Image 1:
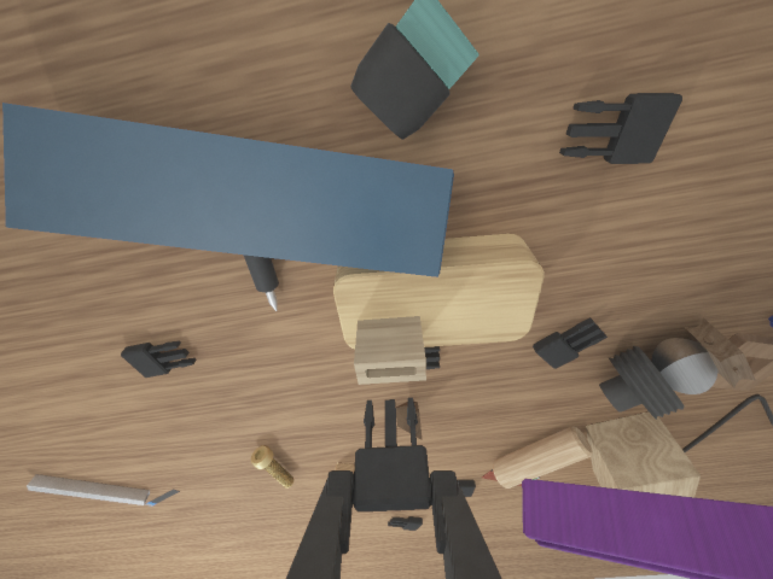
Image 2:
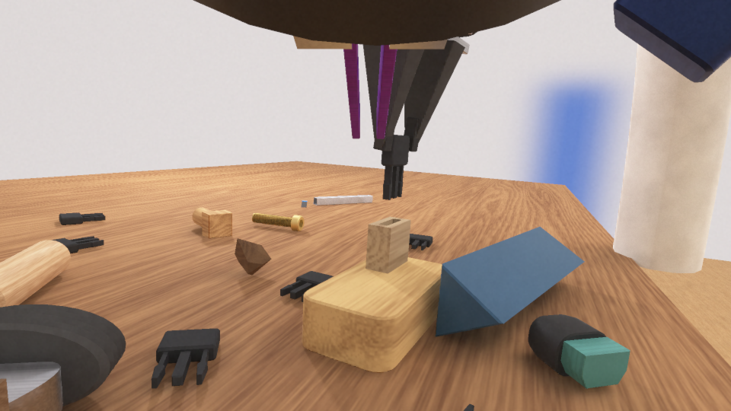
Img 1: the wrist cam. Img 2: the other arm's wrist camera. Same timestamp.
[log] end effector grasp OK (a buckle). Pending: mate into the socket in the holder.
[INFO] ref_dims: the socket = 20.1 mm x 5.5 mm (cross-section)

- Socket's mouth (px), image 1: (390, 372)
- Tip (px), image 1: (390, 402)
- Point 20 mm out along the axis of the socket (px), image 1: (392, 418)
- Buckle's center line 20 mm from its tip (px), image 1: (391, 457)
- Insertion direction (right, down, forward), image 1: [-0.01, -0.61, 0.79]
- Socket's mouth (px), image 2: (390, 221)
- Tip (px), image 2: (392, 198)
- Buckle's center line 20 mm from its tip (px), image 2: (395, 161)
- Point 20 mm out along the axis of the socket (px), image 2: (393, 186)
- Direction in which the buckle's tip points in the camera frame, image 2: [-0.06, 0.98, 0.17]
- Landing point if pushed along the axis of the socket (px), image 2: (390, 221)
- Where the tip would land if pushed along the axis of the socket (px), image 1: (389, 372)
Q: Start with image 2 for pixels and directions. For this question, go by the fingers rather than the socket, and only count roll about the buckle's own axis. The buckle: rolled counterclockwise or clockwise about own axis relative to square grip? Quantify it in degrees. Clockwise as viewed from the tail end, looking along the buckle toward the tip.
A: 5 degrees counterclockwise
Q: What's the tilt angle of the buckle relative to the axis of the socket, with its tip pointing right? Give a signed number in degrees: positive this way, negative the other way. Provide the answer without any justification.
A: 0
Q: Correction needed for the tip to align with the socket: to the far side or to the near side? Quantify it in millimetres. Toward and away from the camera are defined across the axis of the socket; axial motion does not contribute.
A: 1 mm to the near side
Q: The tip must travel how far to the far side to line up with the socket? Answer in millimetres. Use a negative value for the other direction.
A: -1
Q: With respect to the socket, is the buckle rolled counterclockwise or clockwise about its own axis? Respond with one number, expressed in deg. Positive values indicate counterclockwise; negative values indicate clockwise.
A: 0
